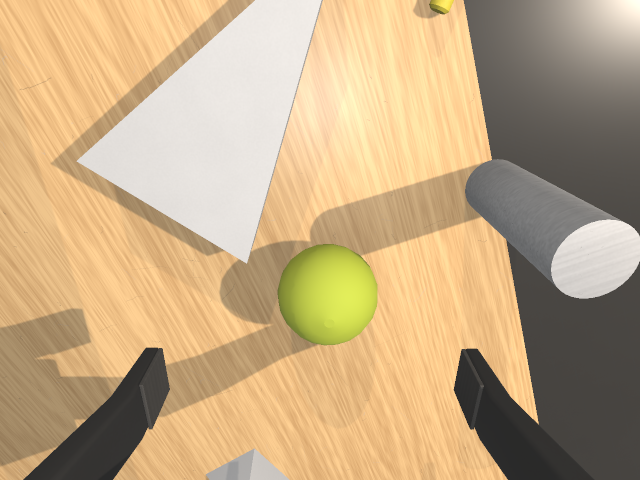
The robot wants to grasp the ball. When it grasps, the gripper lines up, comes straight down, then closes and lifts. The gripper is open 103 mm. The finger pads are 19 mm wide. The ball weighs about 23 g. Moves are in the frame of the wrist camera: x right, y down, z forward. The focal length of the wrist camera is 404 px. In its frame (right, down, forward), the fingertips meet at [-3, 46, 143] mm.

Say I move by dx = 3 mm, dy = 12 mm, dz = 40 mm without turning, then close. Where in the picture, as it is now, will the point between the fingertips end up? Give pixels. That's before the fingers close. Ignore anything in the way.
[320, 366]

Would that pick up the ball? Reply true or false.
false
